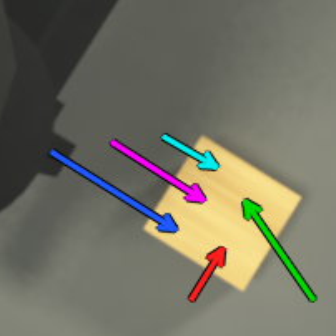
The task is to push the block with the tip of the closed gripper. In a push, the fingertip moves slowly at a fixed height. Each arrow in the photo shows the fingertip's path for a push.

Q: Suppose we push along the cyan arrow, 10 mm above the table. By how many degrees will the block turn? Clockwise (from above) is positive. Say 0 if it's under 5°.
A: 11
